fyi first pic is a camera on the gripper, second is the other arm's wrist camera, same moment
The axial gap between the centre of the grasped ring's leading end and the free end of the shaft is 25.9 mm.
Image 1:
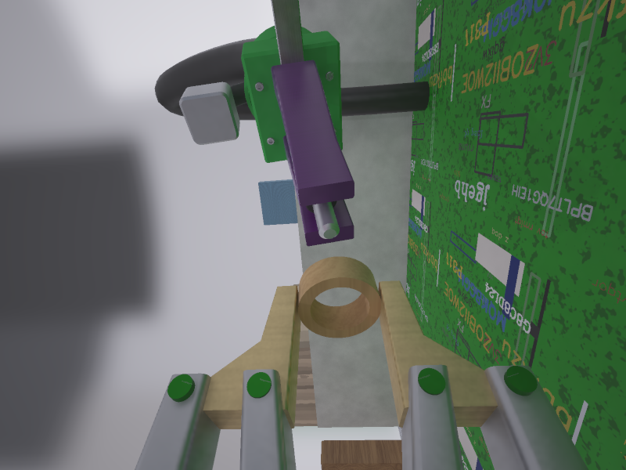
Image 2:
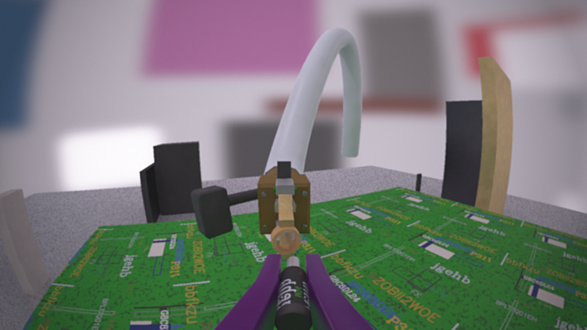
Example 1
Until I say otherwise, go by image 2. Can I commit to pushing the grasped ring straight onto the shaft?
Not yet. Swing the grasped ring's tail end 12 deg right and 5 deg to the far side, pivoting on its leading end. Shift the grasped ring 4.6 mm right. Then guide it straight on.
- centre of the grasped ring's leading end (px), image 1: [336, 286]
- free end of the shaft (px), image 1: [329, 234]
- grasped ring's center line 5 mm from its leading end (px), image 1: [338, 299]
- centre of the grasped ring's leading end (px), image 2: [287, 242]
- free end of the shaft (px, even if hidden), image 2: [293, 260]
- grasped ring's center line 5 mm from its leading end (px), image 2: [285, 239]
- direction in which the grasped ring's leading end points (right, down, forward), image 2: [0.21, 0.10, -0.97]
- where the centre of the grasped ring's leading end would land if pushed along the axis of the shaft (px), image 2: [285, 257]
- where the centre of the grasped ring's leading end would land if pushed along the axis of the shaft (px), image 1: [321, 225]
